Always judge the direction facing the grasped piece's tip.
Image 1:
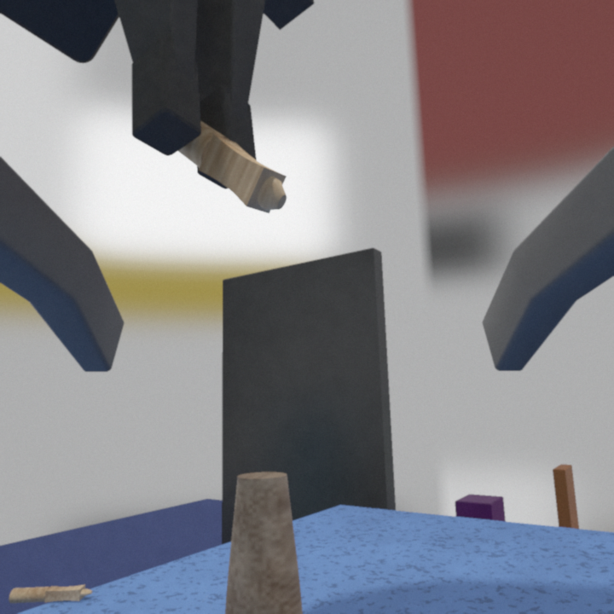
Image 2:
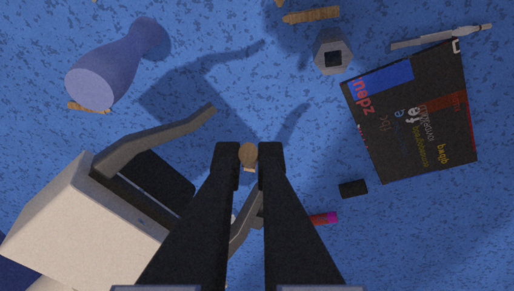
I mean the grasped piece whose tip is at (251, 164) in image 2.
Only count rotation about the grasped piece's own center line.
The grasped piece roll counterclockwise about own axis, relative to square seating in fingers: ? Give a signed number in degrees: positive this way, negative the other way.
10

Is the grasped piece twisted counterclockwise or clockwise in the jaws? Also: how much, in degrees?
counterclockwise, 10°
